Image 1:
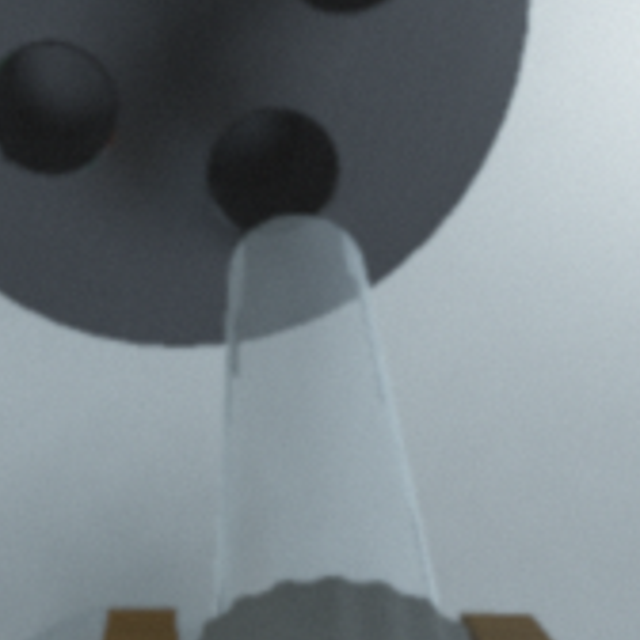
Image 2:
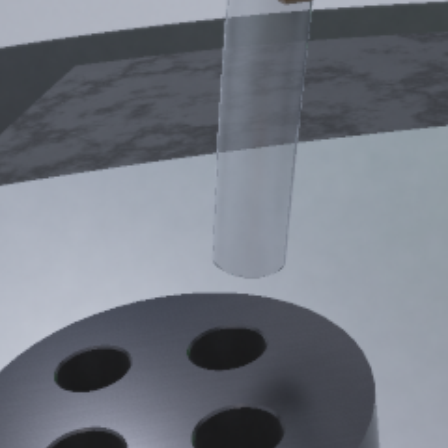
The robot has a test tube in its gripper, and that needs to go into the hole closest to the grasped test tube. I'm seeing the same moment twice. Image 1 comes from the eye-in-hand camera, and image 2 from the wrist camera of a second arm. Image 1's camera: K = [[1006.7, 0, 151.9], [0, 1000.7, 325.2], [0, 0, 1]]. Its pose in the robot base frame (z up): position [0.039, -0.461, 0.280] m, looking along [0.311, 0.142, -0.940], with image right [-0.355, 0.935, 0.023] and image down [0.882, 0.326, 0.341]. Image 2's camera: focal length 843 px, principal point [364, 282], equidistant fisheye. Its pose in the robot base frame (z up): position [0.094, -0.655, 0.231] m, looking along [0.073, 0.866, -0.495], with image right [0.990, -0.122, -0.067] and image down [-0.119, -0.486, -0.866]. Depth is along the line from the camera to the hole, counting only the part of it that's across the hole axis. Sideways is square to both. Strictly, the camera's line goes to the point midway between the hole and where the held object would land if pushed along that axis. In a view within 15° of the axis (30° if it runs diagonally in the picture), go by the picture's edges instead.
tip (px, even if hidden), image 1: [295, 274]
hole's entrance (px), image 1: [272, 175]
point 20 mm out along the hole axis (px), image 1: [287, 197]
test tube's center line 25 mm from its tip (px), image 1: [301, 343]
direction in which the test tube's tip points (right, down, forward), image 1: [0.09, -0.49, 0.87]
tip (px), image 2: [248, 260]
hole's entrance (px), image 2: [227, 346]
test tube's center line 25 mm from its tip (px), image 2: [253, 190]
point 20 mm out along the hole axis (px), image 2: [217, 295]
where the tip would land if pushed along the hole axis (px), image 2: [260, 334]
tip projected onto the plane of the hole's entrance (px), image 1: [274, 234]
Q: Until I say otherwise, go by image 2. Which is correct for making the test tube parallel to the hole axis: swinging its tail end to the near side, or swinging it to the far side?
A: far side
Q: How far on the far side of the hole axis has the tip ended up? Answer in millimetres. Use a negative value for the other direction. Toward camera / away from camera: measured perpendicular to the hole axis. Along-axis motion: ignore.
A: 4.1
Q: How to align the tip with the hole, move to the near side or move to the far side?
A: near side
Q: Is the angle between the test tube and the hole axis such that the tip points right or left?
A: left
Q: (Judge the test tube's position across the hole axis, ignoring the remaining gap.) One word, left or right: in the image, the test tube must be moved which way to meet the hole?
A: left
